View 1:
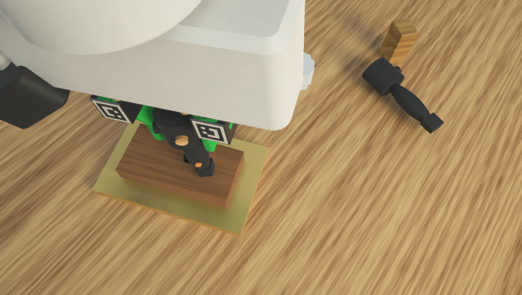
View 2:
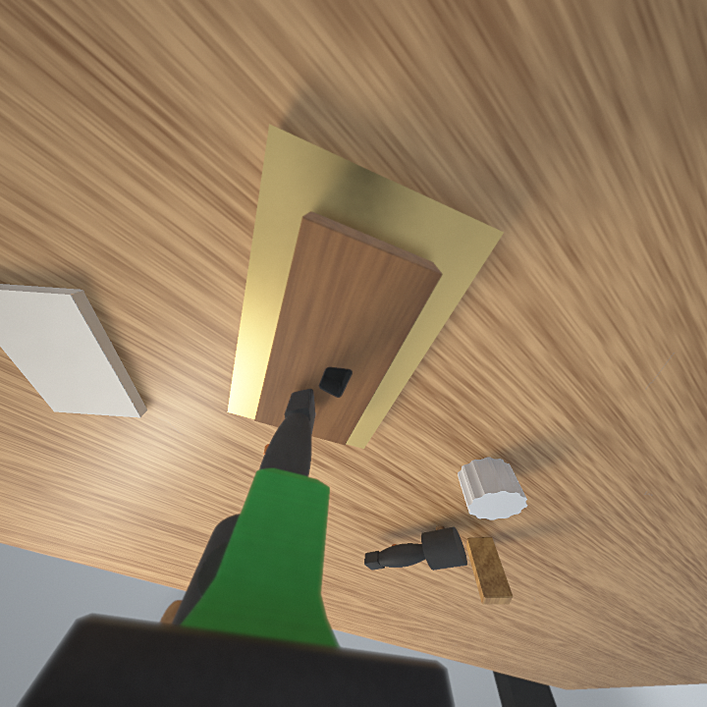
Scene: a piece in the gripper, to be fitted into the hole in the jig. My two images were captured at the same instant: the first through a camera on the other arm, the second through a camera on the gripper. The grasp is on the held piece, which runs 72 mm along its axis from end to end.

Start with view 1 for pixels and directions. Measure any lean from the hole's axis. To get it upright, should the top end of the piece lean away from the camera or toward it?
toward
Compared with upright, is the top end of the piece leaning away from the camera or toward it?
away
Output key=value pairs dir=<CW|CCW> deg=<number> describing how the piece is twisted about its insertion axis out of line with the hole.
dir=CCW deg=21
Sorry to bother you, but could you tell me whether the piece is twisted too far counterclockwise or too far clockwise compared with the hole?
Counterclockwise
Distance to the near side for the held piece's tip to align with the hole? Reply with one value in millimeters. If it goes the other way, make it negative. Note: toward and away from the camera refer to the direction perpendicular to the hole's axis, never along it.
-13.8
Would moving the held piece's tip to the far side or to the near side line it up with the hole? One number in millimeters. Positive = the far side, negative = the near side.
+13.8
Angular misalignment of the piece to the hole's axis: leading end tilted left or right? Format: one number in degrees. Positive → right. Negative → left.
+6
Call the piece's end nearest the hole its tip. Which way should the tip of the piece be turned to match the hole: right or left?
Left
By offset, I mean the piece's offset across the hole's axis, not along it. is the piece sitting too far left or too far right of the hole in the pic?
too far right
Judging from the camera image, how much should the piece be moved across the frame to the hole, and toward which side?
6.4 mm toward the left
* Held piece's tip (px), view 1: (206,171)
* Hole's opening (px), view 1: (192,157)
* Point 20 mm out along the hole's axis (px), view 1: (188,144)
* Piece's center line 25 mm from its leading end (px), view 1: (197,153)
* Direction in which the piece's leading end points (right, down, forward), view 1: [0.08, 0.50, 0.86]
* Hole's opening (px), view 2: (334,381)
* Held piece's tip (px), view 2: (303,402)
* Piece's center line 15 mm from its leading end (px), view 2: (295,431)
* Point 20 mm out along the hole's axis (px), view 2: (327,425)
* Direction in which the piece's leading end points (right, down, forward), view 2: [0.00, -0.46, 0.89]
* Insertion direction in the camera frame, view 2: [0.04, -0.56, 0.83]
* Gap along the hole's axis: 1.4 mm
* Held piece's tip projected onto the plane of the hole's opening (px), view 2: (304,399)
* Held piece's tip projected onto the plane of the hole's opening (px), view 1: (206,172)
